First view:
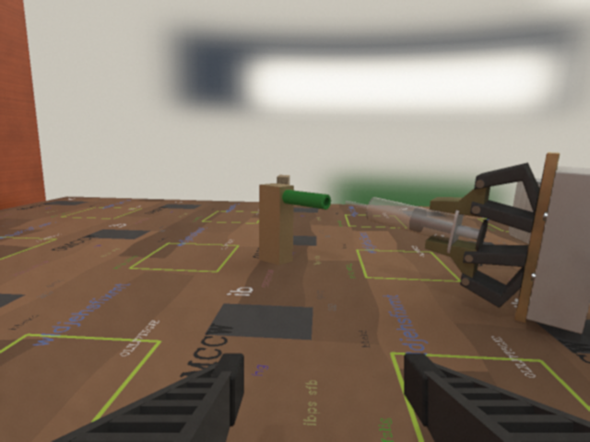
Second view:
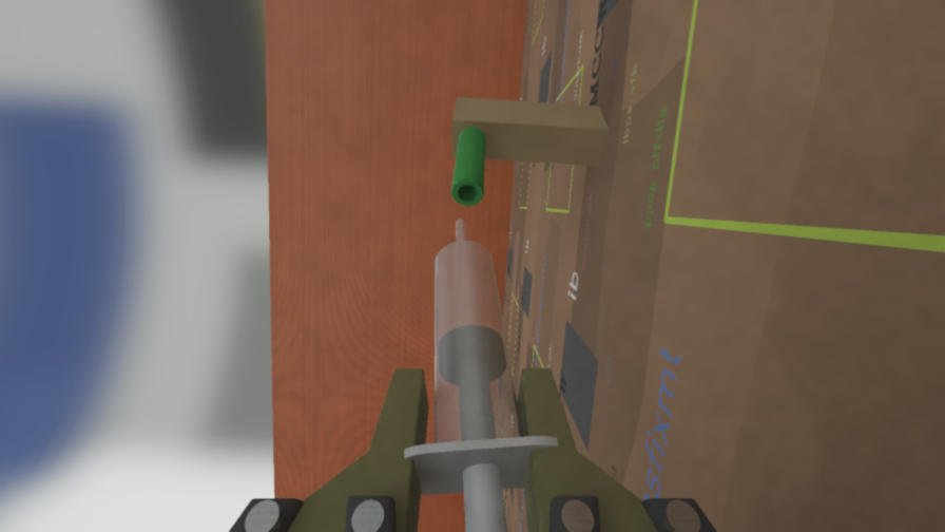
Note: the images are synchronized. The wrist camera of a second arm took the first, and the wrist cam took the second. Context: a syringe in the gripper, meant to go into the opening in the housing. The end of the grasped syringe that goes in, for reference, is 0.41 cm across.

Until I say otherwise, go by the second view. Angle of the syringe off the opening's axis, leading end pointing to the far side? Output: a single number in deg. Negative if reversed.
5
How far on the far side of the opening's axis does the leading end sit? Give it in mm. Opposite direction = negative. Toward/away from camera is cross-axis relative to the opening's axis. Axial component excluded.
0.2
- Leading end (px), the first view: (346, 202)
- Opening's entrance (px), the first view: (327, 202)
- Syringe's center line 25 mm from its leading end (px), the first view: (377, 210)
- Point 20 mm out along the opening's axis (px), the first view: (349, 205)
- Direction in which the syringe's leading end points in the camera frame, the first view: [-0.81, -0.24, 0.54]
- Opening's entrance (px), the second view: (467, 193)
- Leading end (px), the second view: (460, 223)
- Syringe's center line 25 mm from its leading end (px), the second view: (464, 272)
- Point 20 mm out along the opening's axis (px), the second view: (464, 228)
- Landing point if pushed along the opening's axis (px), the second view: (463, 193)
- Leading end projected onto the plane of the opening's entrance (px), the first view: (326, 200)
